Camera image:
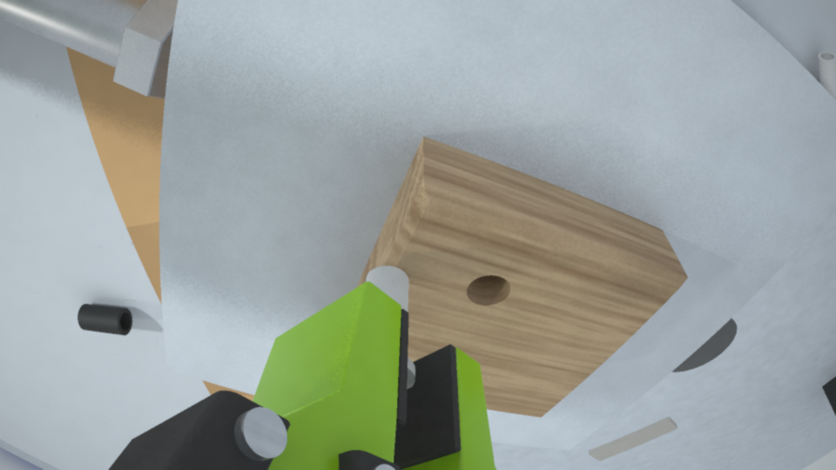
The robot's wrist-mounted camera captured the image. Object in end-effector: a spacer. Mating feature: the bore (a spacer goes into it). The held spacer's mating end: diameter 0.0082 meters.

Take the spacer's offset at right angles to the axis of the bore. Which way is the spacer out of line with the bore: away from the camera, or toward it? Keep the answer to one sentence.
It is out of line toward the camera.
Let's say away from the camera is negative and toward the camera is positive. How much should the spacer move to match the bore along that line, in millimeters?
-7 mm
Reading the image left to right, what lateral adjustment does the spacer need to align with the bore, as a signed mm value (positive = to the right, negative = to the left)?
+20 mm
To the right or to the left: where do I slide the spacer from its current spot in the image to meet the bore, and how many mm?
To the right, 20 mm
